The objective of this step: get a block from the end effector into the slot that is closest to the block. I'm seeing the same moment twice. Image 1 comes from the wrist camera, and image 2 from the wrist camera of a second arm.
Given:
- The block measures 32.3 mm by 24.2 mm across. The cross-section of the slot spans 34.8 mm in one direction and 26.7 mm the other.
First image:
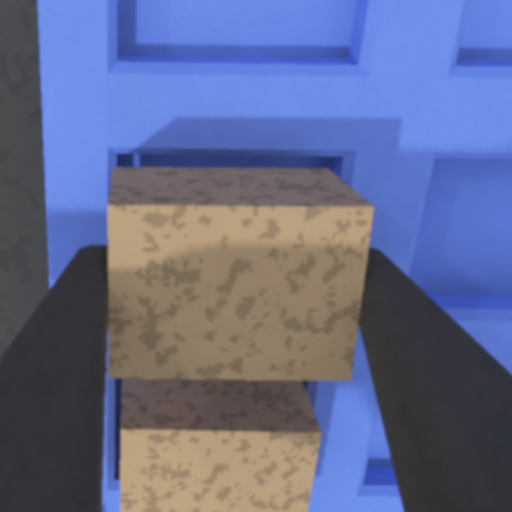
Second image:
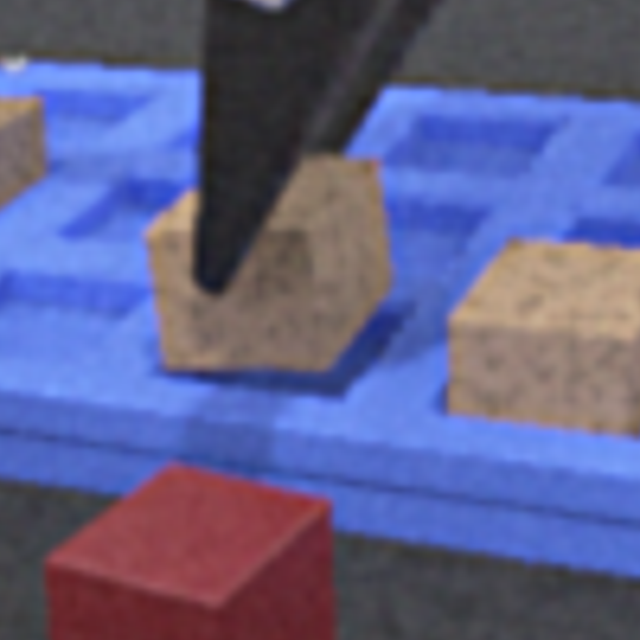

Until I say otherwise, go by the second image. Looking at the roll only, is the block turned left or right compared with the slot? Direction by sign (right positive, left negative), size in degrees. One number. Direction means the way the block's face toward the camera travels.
0.5
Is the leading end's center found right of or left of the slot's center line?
Left
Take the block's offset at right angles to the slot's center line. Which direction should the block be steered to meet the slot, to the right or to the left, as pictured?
It should be steered to the right.
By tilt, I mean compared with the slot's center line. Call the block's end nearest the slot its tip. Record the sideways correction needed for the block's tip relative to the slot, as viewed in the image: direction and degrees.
Left, 5.9°
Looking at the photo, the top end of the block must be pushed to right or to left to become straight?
right
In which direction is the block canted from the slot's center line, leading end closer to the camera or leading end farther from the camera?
Closer
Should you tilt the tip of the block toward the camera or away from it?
away
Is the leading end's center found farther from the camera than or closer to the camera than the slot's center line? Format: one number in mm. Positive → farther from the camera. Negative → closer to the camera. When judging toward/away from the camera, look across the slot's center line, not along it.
-1.5
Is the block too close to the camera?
Yes.
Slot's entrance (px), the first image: [224, 237]
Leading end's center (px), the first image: [215, 243]
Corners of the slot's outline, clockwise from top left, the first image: [116, 156], [346, 159], [322, 310], [115, 307]
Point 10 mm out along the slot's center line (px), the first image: [233, 266]
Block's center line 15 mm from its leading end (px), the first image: [228, 280]
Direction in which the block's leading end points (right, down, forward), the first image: [0.02, -0.33, 0.95]
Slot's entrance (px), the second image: [287, 338]
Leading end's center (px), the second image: [282, 326]
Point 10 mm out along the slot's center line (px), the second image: [285, 274]
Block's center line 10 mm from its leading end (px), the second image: [273, 261]
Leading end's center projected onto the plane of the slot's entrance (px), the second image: [282, 342]
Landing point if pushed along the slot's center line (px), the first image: [214, 236]
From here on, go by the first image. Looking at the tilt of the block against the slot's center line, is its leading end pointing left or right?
Left
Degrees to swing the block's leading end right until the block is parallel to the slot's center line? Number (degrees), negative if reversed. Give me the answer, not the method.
1.7
